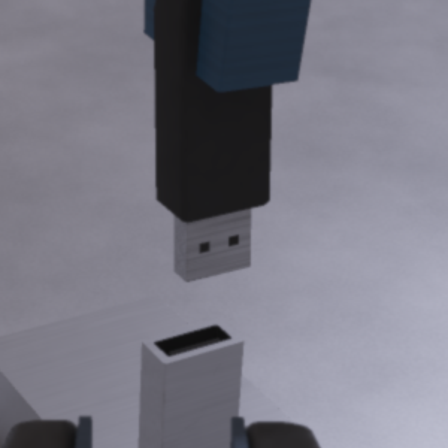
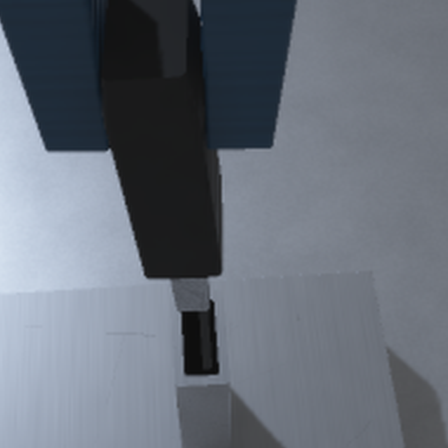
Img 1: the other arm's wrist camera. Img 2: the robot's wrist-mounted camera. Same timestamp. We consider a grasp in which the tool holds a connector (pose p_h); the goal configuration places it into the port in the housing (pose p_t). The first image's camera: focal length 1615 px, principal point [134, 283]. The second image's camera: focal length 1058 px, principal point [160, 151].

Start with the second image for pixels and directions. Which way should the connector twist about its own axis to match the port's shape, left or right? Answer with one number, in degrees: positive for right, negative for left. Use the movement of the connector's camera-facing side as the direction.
+4

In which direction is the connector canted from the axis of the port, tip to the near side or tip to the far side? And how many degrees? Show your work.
Tip at [193, 274]
50 mm back along its center line: [145, 29]
If it were straight, that would be at [176, 22]
The difference has a component of 4.6 px to the near side
At about 6.85 px/mm, that's 4.6 / 6.85 = 0.7 mm
Its back end leans asin(0.7 / 50) = 1° that way, so its tip points to the far side
Final answer: Far side, 1°

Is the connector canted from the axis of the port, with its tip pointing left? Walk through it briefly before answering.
Tip at [193, 274]
50 mm back along its center line: [145, 29]
If it were straight, that would be at [176, 22]
The difference has a component of 31.2 px left
At about 9.62 px/mm, that's 31.2 / 9.62 = 3.2 mm
Its back end leans asin(3.2 / 50) = 4° that way, so its tip points right
Final answer: No

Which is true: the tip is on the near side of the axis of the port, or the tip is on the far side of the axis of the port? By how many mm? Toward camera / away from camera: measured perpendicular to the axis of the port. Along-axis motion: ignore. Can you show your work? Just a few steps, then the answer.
The second image: tip at [193, 274], port at [199, 337]
The first image: tip at [212, 269], port at [193, 340]
Let g be the gap along the axis, d the offset away from the second image's camera, and s the offset to the right in the second image
s ≈ -0.3 mm
In the second image it looks 8.7 mm out along the axis: 0.47 g + 0.88 d = 8.7
In the first image it looks 11.6 mm out along the axis: 0.84 g + 0.29 d - 0.45 s = 11.6
Solving: g = 12.5 mm, d = 3.2 mm
Final answer: Far side, 3.2 mm
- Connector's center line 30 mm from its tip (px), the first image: [213, 97]
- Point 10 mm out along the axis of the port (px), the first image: [195, 288]
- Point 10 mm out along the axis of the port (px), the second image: [197, 303]
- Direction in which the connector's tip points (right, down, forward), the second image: [0.12, 0.60, 0.79]
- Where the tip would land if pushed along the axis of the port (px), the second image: [196, 318]
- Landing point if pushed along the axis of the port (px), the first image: [208, 334]
